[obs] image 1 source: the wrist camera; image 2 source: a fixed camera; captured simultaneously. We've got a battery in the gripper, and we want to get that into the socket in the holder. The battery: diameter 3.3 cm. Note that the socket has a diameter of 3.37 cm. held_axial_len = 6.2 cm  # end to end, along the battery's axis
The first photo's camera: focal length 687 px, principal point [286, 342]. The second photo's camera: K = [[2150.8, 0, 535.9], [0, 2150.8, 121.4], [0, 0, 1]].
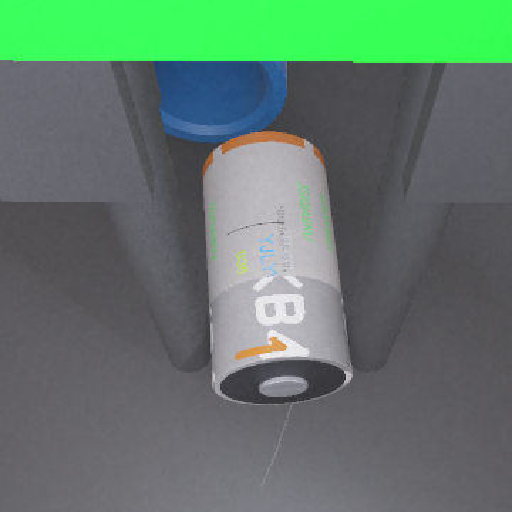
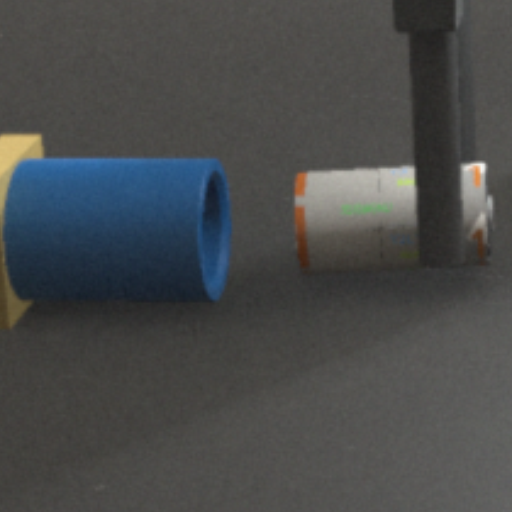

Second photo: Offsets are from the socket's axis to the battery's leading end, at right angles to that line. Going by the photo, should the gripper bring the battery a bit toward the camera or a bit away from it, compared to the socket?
A bit toward the camera, 16.7 mm.
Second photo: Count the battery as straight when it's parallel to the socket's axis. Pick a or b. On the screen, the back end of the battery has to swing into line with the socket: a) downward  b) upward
a
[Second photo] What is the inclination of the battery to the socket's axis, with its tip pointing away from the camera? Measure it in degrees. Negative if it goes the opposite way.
-4.0
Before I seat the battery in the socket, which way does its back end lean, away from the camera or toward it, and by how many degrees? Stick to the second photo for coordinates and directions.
Away from the camera, by 4.0 degrees.
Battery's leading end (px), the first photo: [263, 171]
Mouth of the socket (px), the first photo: [205, 91]
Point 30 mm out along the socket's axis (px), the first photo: [200, 182]
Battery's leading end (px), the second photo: [300, 223]
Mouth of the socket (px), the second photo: [215, 229]
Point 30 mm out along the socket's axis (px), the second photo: [309, 229]
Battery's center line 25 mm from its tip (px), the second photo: [377, 219]
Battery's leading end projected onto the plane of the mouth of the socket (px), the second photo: [227, 223]
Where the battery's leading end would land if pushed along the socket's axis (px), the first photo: [264, 100]
